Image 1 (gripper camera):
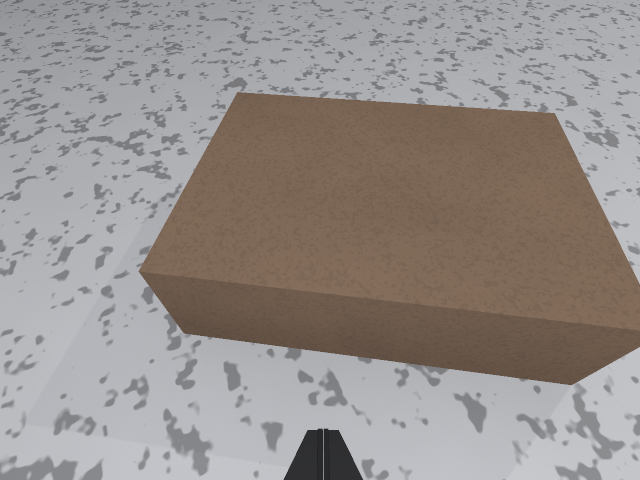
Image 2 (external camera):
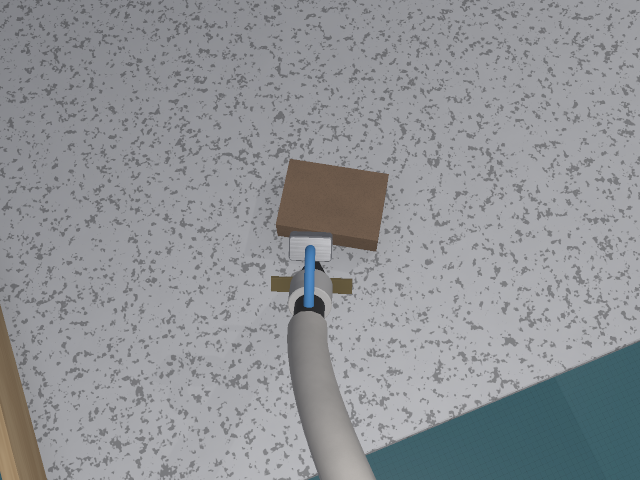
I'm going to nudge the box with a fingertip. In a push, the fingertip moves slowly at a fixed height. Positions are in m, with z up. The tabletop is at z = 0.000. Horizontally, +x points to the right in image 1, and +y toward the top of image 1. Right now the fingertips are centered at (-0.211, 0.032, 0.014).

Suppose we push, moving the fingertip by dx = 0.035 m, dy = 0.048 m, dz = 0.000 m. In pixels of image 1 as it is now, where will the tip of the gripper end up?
(410, 300)

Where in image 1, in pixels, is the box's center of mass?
(379, 217)

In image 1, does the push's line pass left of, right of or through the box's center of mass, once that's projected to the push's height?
Right of it

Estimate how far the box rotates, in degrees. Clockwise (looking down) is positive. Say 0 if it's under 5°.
-11

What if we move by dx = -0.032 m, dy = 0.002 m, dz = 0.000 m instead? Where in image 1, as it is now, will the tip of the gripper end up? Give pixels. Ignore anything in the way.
(222, 431)

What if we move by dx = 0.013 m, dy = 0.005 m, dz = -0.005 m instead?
(361, 425)

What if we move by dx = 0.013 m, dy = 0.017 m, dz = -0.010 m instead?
(358, 392)
